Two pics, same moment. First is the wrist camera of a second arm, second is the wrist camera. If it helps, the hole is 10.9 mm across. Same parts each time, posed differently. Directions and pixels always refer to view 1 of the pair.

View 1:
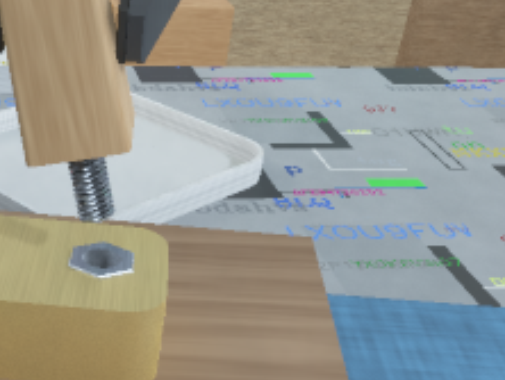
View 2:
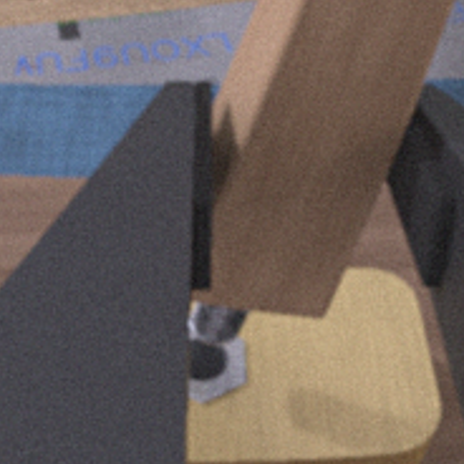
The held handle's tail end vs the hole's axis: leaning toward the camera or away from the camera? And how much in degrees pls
toward, 1°
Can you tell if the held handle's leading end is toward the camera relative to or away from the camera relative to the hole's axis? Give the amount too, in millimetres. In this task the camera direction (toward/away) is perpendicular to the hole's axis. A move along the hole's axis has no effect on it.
away, 0.7 mm

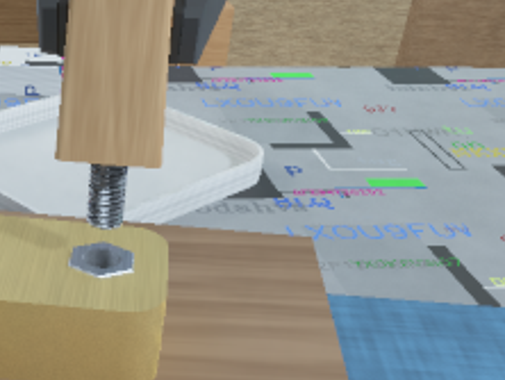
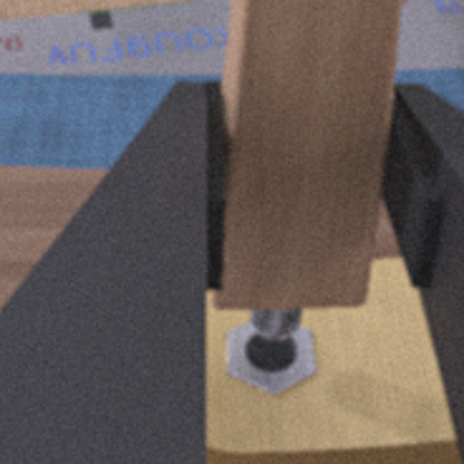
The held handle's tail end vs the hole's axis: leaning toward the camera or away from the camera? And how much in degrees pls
0°
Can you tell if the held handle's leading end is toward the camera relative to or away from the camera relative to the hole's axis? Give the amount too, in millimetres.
0.0 mm

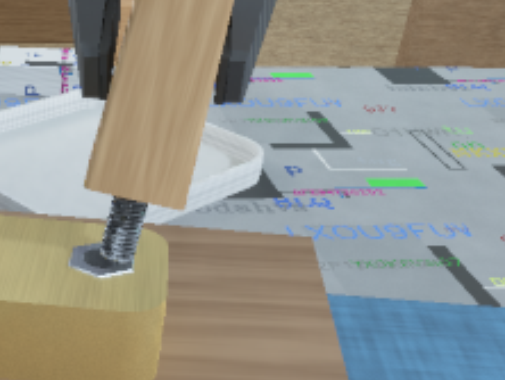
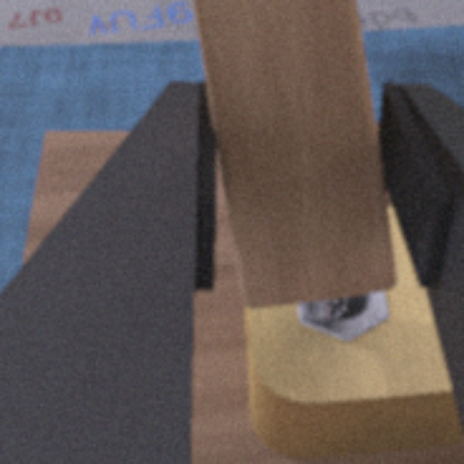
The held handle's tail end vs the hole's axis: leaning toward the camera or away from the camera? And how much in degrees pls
away, 3°
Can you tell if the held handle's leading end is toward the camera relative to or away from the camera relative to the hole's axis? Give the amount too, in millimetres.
away, 0.9 mm
